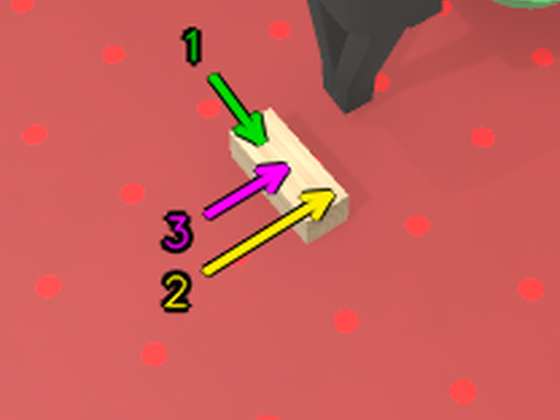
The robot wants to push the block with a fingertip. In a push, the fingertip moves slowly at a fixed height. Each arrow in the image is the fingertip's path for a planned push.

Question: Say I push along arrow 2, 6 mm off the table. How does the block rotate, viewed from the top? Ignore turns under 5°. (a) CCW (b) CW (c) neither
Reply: a
